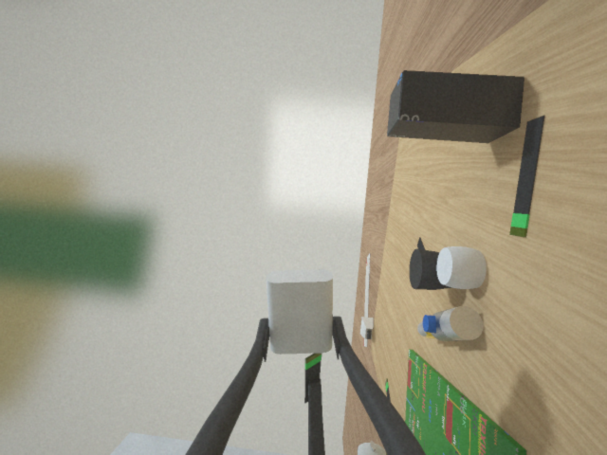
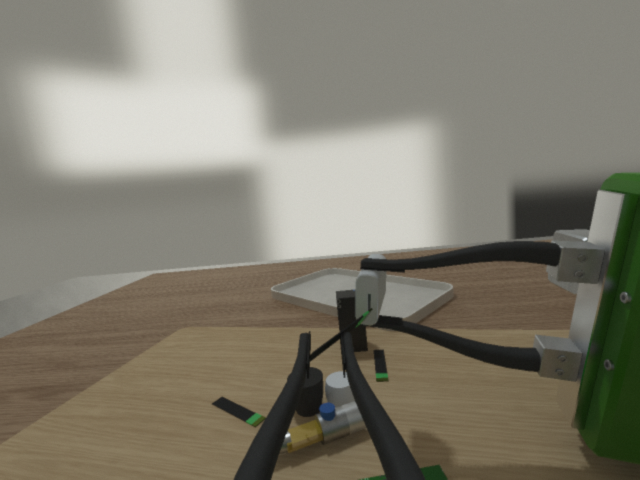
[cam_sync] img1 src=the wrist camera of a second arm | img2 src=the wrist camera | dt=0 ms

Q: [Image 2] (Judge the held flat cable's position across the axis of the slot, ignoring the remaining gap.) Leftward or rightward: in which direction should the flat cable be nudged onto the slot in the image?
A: Leftward
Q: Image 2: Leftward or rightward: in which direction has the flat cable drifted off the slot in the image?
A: Rightward
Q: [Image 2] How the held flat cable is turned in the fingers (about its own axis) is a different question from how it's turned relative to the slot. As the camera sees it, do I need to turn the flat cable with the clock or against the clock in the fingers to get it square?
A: against
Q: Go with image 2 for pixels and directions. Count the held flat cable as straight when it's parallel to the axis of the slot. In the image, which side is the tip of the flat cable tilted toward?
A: Right
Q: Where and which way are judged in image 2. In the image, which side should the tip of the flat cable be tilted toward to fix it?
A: Left
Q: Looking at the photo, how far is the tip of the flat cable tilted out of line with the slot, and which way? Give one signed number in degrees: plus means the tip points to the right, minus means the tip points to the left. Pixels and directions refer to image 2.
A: 19.6°
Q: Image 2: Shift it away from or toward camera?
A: Toward
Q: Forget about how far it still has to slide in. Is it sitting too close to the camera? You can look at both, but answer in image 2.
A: No
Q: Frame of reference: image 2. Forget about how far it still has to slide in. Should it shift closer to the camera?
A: Yes
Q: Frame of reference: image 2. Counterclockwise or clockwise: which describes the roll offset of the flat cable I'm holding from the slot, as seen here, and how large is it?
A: Clockwise, 30.9°.
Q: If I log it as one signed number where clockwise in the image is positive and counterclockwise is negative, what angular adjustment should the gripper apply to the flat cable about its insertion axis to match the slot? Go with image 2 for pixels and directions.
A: -30.9°
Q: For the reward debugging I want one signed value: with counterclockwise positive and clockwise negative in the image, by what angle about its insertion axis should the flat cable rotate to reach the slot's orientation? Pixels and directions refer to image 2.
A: 30.9°
